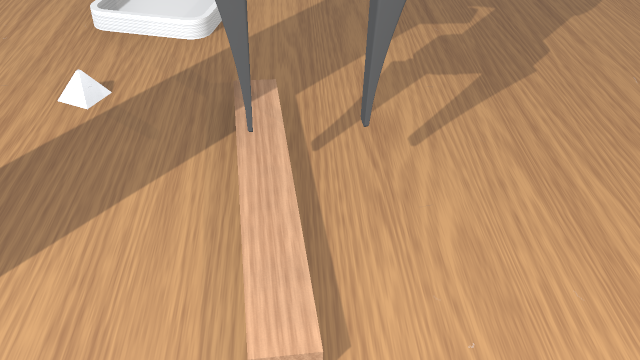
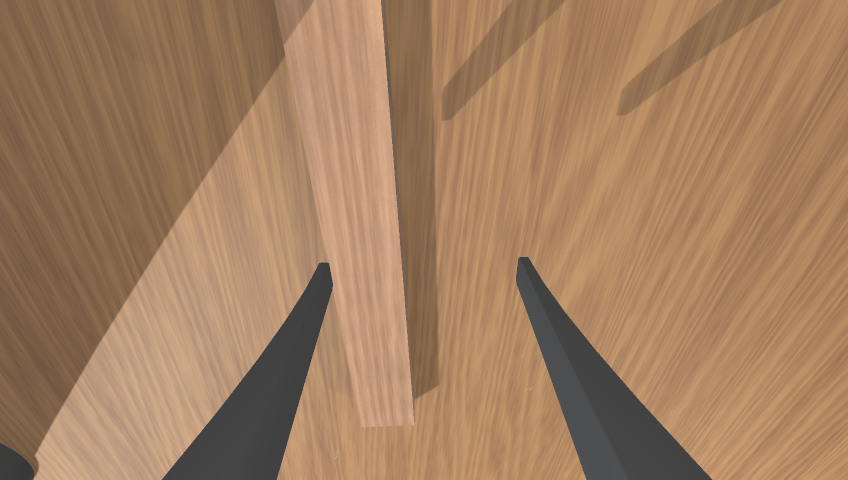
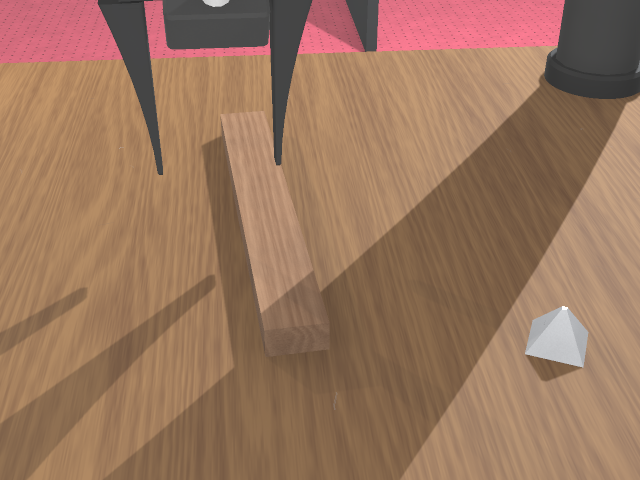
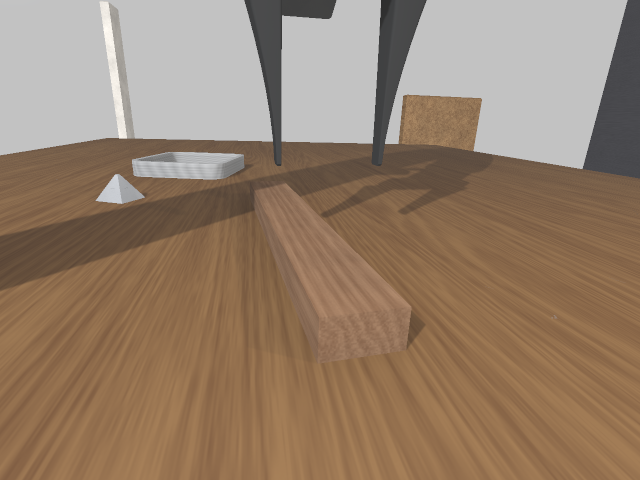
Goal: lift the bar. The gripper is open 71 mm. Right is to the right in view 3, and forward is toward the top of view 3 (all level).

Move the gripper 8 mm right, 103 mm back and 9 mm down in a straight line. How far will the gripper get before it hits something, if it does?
All the way
